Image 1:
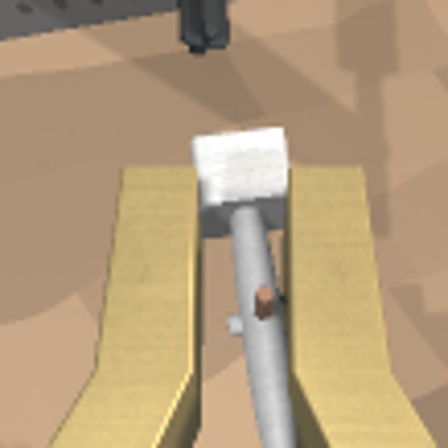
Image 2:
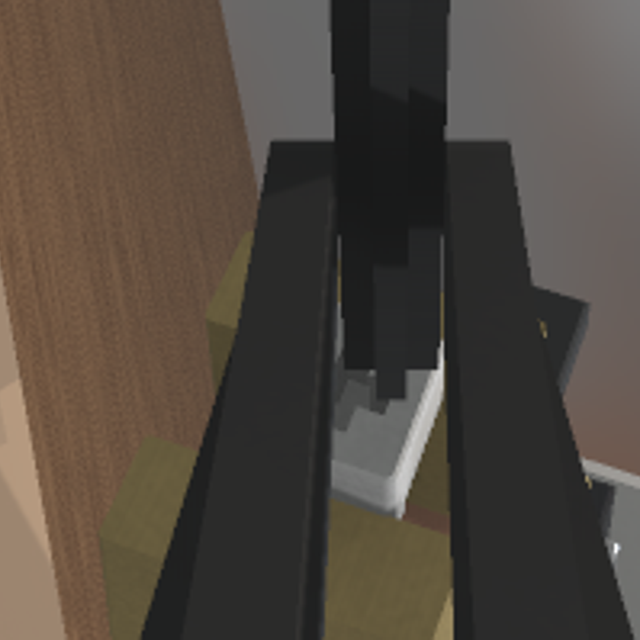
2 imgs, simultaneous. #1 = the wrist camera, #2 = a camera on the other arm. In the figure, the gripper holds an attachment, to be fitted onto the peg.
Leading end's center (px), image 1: x=236, y=151
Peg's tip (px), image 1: x=204, y=46
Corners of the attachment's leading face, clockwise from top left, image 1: x=190, y=136, x=283, y=124, x=280, y=164, x=193, y=175
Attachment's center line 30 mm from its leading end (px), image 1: x=272, y=394
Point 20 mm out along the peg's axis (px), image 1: x=211, y=198
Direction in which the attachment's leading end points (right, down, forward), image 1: [-0.13, -0.94, 0.32]
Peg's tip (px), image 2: x=391, y=362
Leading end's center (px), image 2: x=346, y=384
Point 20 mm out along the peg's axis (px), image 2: x=392, y=501
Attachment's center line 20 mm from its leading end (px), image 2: x=351, y=488
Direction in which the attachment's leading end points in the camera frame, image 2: [0.00, -0.59, -0.81]
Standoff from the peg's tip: 11.8 mm
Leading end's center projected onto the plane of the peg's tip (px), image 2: x=342, y=296
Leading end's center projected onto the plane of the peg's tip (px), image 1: x=232, y=65
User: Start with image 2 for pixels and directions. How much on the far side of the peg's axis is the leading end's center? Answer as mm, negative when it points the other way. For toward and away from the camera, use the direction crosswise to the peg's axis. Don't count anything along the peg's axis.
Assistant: 4.7
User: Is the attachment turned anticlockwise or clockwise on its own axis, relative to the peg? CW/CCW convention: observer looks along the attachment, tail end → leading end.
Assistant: Anticlockwise
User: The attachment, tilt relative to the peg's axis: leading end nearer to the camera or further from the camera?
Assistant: Nearer
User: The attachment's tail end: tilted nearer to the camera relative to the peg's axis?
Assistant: No
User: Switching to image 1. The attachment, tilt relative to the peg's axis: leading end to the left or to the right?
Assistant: Left
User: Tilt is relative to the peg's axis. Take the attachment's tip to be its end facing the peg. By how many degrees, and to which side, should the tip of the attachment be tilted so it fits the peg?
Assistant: 5° to the right
